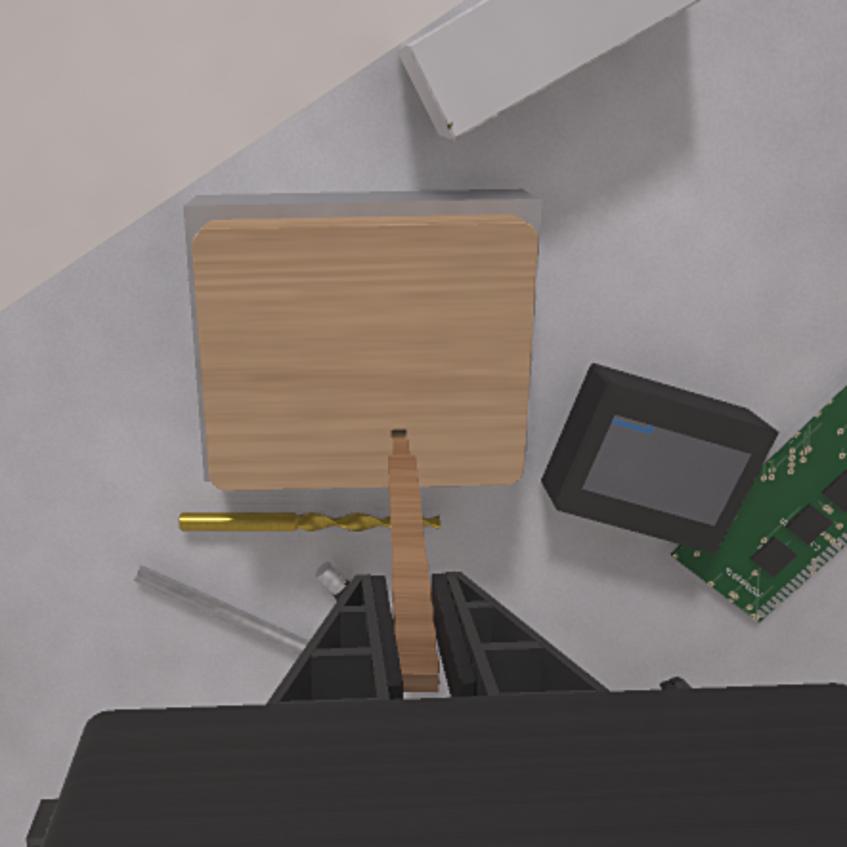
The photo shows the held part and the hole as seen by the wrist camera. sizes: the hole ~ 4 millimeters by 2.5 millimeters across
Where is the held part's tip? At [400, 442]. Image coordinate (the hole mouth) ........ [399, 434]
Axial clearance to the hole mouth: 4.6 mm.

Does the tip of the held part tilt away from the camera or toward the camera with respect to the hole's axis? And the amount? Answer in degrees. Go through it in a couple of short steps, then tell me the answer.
If it were straight, the held part would be seen about 25° from end-on
It's seen about 28° from end-on
Its rear end leans 28 - 25 = 3° away from the camera, so its tip points toward the camera
=> toward, 3°
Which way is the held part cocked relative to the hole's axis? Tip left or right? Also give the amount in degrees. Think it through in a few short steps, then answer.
Tip at [400, 442]
50 mm back along its center line: [409, 572]
If it were straight, that would be at [425, 560]
The difference has a component of 17.6 px left
At about 5.63 px/mm, that's 17.6 / 5.63 = 3.1 mm
Its rear end leans asin(3.1 / 50) = 4° that way, so its tip points right
=> right, 4°
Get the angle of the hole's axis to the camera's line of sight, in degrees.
25°
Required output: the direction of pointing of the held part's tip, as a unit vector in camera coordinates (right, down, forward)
[0.05, -0.36, 0.93]
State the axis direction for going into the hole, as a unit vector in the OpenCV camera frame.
[-0.01, -0.31, 0.95]
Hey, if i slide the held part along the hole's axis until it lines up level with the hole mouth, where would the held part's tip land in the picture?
[399, 434]
